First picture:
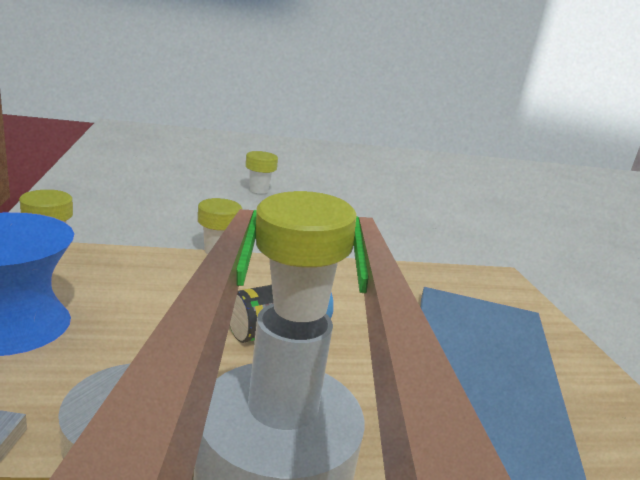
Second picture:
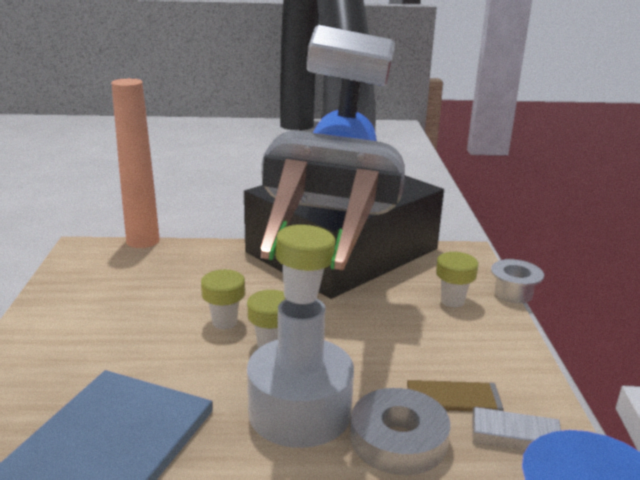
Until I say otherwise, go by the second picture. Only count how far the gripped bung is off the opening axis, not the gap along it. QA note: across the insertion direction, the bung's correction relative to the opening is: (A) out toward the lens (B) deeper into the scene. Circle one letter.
A
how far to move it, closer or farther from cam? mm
closer, 2 mm
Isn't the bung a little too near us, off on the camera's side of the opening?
No
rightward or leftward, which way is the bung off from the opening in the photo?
leftward
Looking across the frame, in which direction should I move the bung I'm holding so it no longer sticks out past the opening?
To the right.
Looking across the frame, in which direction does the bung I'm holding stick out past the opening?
To the left.
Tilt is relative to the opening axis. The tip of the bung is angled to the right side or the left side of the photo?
It is angled to the left side.
